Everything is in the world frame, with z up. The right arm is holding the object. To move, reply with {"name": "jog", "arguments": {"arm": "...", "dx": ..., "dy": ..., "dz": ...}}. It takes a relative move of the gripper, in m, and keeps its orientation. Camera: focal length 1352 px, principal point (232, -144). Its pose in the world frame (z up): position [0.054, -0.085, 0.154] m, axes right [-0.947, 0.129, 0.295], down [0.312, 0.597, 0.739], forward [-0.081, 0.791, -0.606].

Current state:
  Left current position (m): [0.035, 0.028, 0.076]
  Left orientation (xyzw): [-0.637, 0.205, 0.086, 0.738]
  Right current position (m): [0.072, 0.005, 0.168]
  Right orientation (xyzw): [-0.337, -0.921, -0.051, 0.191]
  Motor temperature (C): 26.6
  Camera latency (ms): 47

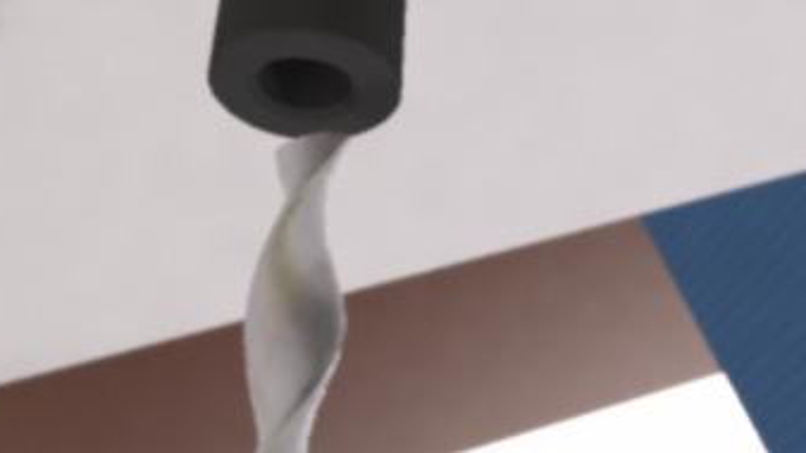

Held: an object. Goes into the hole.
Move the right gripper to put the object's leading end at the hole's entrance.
{"name": "jog", "arguments": {"arm": "right", "dx": -0.001, "dy": 0.003, "dz": -0.006}}
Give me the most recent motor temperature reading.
26.6 C
